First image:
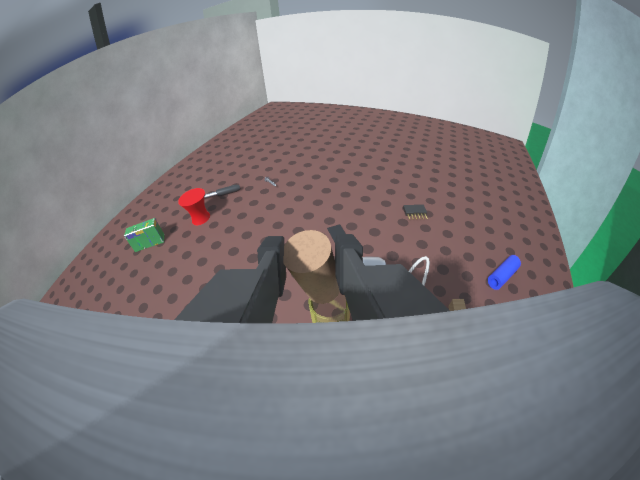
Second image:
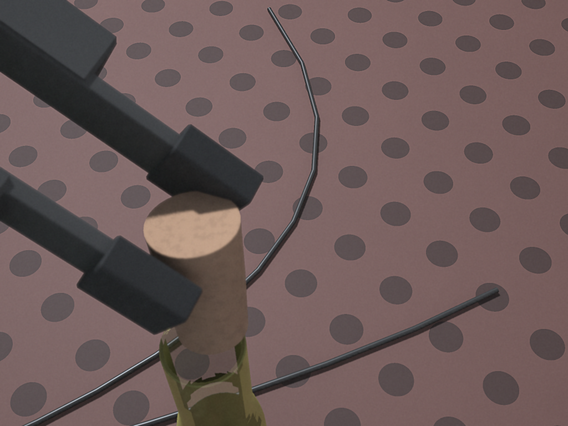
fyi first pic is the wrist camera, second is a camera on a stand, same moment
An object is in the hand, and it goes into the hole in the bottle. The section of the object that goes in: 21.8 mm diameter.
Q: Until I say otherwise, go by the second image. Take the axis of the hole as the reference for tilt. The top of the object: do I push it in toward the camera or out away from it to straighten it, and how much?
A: In toward the camera, 11 degrees
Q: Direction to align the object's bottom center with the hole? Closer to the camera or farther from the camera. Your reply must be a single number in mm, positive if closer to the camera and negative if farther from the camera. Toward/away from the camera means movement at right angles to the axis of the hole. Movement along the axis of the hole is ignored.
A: 0.4
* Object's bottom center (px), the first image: (323, 287)
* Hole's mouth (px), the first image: (329, 300)
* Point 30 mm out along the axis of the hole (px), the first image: (326, 269)
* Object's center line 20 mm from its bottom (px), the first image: (315, 270)
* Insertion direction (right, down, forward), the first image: [0.07, 0.69, 0.72]
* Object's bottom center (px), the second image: (212, 325)
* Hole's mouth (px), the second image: (202, 345)
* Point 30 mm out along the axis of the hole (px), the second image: (190, 292)
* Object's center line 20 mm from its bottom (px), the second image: (202, 275)
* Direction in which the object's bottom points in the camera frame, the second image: [0.06, 0.74, 0.67]
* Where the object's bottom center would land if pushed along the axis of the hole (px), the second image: (215, 341)
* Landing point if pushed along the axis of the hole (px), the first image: (324, 296)
